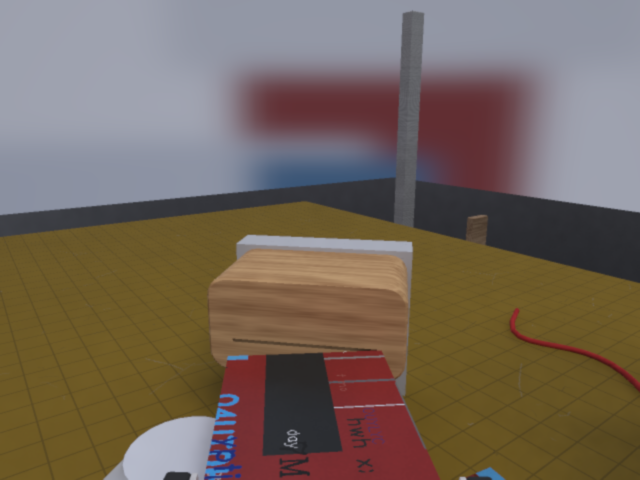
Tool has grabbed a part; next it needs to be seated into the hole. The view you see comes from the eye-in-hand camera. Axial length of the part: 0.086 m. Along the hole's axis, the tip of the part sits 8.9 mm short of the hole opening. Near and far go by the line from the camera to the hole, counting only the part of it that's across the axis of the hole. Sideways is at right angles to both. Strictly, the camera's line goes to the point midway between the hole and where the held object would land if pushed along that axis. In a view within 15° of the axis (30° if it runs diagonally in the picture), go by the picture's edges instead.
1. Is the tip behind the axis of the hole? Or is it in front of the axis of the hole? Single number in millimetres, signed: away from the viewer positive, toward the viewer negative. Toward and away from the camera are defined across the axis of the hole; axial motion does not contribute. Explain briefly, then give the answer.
Tip at (305, 354), hole at (303, 345)
Gap along the axis ≈ 8.9 mm
Pushed straight in, it lands at (310, 342)
Its miss has a component of 5.3 px toward the viewer
Scale that way ≈ 2.43 px/mm
Offset = 5.3 / 2.43 = 2.2 mm
Final answer: -2.2
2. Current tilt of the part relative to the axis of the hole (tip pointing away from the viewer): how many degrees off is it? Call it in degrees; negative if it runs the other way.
5
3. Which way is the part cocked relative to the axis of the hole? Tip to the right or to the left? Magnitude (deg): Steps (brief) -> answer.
Tip at (305, 354)
50 mm back along its center line: (317, 446)
If it were straight, that would be at (268, 445)
The difference has a component of 45.8 px to the right
At about 3.96 px/mm, that's 45.8 / 3.96 = 11.6 mm
Its tail end leans asin(11.6 / 50) = 13° that way, so its tip points to the left
Final answer: 13° left
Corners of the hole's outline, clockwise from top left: (235, 338), (373, 349), (373, 352), (235, 341)
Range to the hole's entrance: 18.6 cm
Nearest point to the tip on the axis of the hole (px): (298, 356)
